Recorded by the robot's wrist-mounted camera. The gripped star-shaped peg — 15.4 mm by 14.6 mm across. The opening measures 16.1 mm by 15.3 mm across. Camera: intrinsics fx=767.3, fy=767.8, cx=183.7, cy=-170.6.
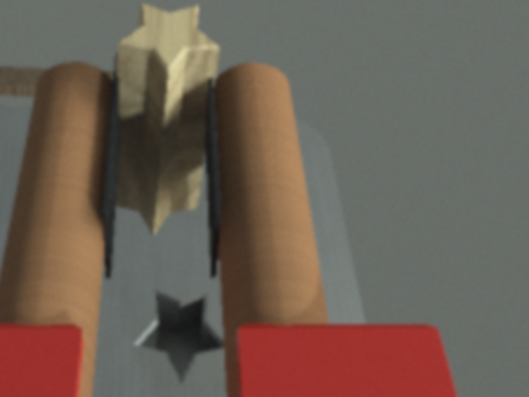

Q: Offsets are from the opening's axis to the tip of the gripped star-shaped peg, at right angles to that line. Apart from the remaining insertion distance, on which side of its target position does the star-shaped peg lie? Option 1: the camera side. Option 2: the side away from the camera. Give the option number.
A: 2

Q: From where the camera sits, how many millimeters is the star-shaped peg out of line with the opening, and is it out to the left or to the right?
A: 7.9 mm, to the left

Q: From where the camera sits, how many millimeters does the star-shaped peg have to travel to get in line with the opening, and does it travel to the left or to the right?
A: 7.9 mm, to the right

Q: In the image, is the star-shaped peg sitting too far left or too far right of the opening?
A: Left
